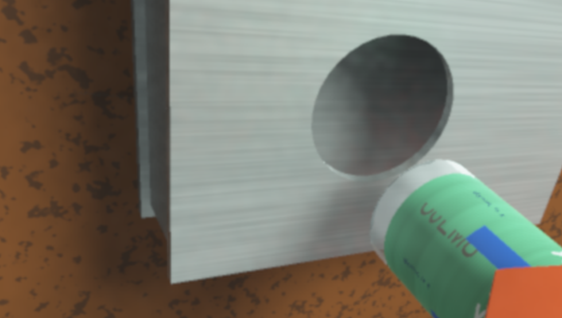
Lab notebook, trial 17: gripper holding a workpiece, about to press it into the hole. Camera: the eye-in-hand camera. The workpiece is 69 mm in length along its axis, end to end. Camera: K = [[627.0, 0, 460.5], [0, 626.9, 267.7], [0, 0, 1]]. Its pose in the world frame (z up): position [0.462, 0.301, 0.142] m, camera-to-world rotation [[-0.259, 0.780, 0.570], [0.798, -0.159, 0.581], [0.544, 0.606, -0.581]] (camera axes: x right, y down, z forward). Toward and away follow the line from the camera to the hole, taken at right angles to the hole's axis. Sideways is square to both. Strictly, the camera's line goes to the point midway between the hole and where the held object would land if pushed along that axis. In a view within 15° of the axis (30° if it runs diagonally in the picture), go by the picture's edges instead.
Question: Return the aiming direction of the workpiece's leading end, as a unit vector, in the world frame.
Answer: [0.06, 0.00, -1.00]
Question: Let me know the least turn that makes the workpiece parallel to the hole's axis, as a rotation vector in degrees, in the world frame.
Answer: [0, 3, 0]
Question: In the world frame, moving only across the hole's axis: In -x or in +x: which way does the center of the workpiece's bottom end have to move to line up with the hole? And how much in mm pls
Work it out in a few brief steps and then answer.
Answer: Move right ≈ 10.2 mm, along [-0.76, 0.65, 0.00]
Move away from the camera ≈ -17.3 mm, along [0.65, 0.76, 0.00]
x: 10.2 × -0.76 + -17.3 × 0.65 = -19.0 mm
So: -x, 19.0 mm
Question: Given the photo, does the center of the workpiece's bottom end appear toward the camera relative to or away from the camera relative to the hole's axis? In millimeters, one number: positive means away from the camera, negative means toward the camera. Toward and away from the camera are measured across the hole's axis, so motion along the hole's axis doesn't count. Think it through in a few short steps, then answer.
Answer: Leading end at [419, 210], hole at [386, 113]
Gap along the axis ≈ 12.7 mm
Pushed straight in, it lands at [394, 182]
Its miss has a component of 54.9 px away from the camera
Scale that way ≈ 3.17 px/mm
Offset = 54.9 / 3.17 = 17.3 mm
So: +17.3
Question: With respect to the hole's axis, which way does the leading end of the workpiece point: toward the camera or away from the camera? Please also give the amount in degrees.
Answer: Away, 2°
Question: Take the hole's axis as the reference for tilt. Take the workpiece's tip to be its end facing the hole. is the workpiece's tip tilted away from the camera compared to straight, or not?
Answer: yes
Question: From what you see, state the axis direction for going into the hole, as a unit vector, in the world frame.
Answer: [0.00, 0.00, -1.00]
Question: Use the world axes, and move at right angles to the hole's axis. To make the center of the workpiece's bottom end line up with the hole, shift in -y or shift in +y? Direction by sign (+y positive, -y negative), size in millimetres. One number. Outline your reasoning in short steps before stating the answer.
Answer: Move right ≈ 10.2 mm, along [-0.76, 0.65, 0.00]
Move away from the camera ≈ -17.3 mm, along [0.65, 0.76, 0.00]
y: 10.2 × 0.65 + -17.3 × 0.76 = -6.5 mm
So: -6.5
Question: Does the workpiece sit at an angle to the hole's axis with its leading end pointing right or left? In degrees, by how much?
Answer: Left, 3°
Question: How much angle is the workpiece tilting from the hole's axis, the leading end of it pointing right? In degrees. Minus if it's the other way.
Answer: -3
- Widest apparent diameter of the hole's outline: 160 px
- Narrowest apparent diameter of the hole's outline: 127 px
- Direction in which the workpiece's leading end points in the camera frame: [-0.56, -0.56, 0.61]
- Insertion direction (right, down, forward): [-0.54, -0.61, 0.58]
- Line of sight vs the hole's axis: 40°
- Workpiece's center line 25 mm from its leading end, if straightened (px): [478, 275]
